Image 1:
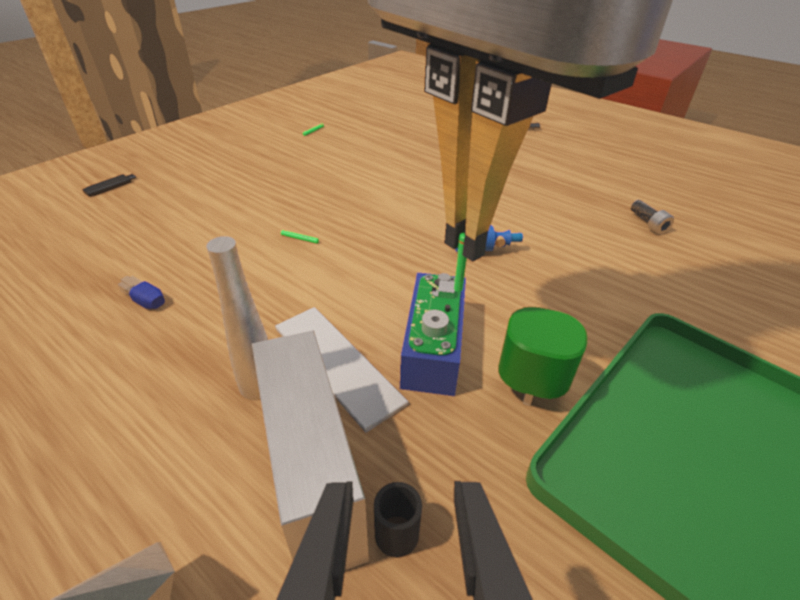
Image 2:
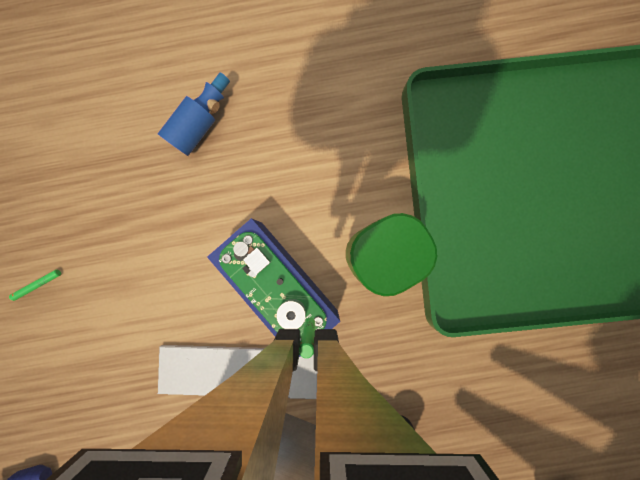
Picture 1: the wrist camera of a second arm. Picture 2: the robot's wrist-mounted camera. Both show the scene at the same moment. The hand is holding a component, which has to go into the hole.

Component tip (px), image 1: x=458, y=289
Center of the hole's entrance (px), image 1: x=435, y=318
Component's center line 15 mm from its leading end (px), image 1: x=461, y=266
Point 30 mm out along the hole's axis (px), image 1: x=439, y=276
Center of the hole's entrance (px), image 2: x=290, y=315
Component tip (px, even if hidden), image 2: x=310, y=322
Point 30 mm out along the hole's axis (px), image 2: x=283, y=332
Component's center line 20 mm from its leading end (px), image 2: x=308, y=337
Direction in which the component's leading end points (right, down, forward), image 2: [0.00, 0.01, 1.00]
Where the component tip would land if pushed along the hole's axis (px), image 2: x=312, y=309
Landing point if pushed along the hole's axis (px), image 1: x=453, y=326
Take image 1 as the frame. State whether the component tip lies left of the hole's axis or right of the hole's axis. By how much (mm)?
10 mm right
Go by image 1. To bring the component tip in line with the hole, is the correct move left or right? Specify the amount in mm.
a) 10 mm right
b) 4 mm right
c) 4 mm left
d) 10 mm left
d
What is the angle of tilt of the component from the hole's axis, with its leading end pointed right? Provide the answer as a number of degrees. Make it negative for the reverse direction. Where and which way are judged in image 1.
0
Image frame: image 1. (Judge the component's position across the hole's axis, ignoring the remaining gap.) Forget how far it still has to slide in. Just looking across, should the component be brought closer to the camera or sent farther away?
farther away
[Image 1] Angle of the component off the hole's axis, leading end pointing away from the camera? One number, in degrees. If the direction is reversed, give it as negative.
1
